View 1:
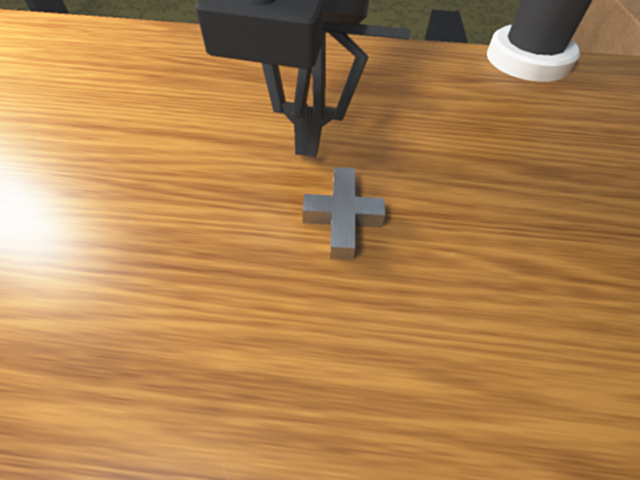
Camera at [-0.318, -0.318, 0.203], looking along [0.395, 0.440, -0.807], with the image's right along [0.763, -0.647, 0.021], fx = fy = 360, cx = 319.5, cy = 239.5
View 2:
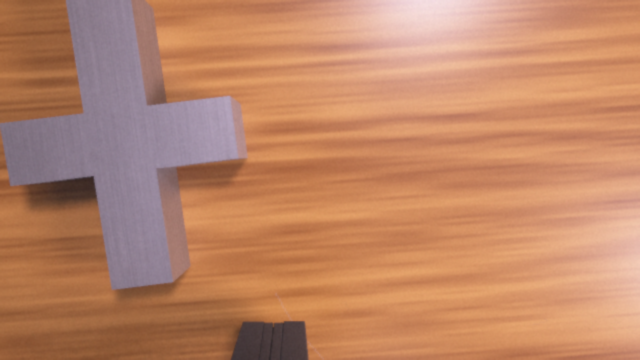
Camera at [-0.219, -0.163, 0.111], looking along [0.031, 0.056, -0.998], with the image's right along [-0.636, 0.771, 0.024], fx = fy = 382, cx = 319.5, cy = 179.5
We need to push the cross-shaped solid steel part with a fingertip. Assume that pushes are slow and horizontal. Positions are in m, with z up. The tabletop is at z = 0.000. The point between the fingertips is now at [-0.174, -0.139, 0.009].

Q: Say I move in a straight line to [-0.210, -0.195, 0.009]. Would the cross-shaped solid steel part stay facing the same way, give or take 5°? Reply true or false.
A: false

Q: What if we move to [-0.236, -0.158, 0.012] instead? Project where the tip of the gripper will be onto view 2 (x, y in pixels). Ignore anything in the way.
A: [367, 119]

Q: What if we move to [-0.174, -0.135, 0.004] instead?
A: [286, 337]
